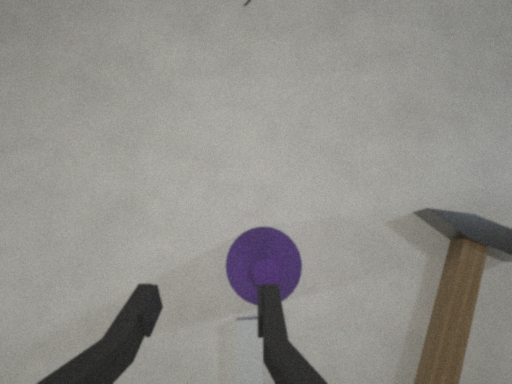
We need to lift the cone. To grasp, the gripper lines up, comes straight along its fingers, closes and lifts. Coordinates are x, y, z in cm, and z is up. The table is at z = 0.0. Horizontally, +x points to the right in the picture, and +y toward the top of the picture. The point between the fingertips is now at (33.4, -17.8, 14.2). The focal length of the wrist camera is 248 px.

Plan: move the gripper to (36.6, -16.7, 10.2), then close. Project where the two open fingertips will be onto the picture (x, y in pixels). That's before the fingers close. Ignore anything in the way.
(235, 268) and (308, 268)

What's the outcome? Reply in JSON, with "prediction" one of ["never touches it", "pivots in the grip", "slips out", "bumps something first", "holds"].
{"prediction": "holds"}

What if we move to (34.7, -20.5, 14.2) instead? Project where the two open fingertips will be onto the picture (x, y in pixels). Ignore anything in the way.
(181, 362) and (285, 363)

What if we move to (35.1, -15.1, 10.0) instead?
(214, 243) and (283, 243)

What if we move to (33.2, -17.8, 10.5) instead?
(179, 286) and (254, 286)

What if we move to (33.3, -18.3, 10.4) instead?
(181, 295) and (256, 295)

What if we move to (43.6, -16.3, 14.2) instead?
(374, 264) and (471, 263)

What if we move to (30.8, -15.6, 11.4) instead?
(138, 250) and (214, 250)

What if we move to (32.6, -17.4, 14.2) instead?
(144, 287) and (240, 287)

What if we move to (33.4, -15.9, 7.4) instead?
(198, 255) and (258, 255)
